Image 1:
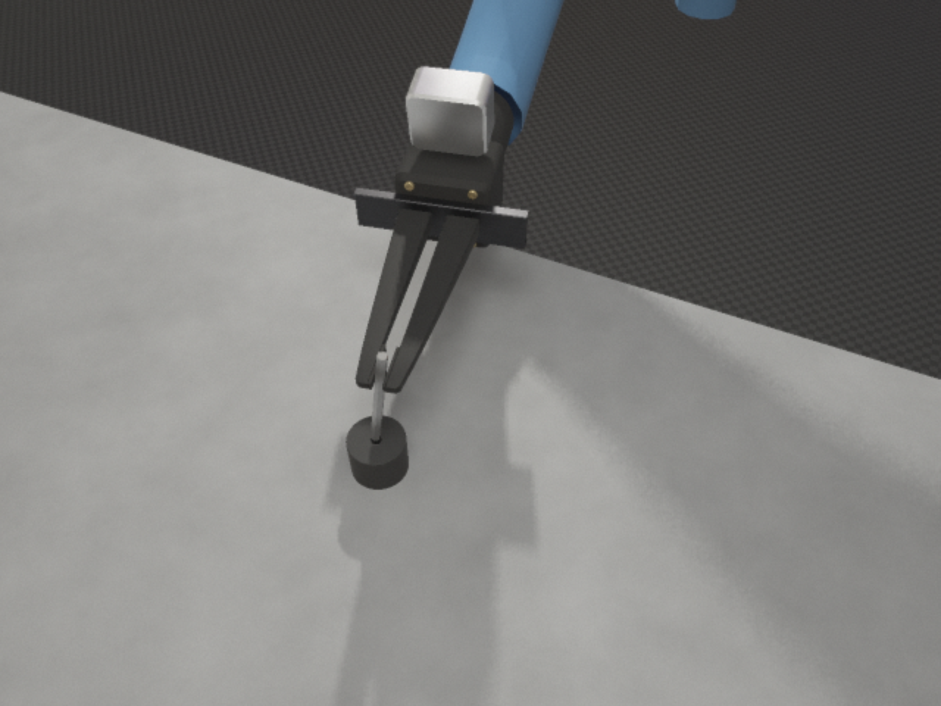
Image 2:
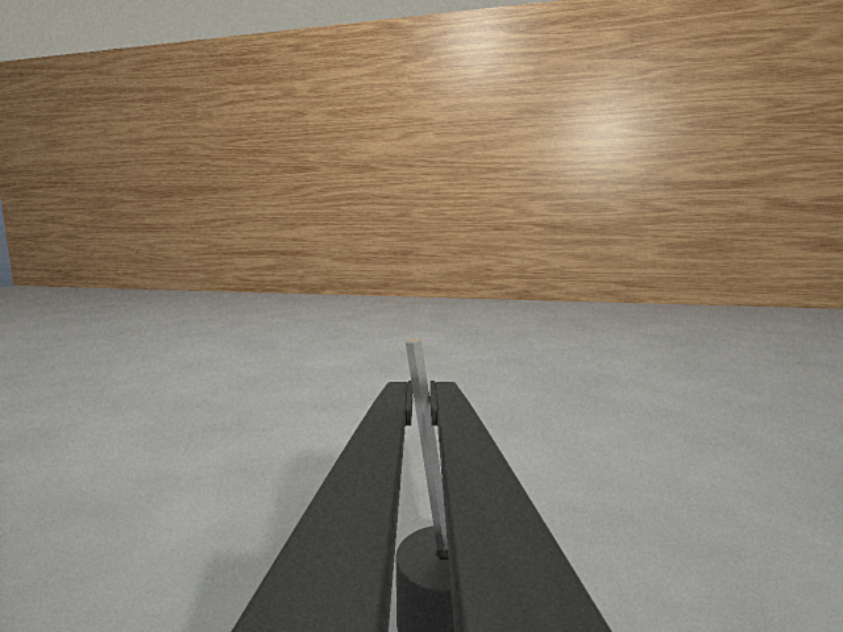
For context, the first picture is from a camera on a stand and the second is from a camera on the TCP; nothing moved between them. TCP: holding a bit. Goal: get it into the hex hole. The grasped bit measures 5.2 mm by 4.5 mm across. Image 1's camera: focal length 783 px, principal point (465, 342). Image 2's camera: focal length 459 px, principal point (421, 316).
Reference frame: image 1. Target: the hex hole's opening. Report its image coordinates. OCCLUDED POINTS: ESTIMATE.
(376, 439)
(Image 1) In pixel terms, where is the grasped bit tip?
(375, 436)
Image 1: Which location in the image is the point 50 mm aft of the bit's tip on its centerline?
(380, 376)
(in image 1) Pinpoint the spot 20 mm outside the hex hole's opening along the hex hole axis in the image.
(372, 415)
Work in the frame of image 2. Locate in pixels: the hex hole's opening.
(444, 553)
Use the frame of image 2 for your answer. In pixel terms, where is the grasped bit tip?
(444, 545)
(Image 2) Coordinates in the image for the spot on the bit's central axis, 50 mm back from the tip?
(420, 390)
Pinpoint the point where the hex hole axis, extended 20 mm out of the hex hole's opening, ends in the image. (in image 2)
(444, 493)
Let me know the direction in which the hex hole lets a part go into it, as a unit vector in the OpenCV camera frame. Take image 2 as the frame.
[0.00, 0.99, 0.16]
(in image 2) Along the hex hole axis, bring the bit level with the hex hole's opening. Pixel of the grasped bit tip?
(444, 553)
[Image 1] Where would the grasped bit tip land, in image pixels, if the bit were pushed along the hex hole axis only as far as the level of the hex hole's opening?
(376, 440)
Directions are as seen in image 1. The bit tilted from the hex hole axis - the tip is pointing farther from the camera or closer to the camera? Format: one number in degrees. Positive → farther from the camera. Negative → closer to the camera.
4
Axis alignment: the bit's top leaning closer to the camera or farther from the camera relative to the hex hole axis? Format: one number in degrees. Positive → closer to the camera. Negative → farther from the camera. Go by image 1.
4
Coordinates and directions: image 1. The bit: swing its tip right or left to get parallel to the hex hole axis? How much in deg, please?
right, 7°
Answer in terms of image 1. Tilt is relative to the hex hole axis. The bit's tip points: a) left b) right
a
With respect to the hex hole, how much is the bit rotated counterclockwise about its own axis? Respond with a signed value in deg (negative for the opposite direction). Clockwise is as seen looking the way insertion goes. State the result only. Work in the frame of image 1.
20
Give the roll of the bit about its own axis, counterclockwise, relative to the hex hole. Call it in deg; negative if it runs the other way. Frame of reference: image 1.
20
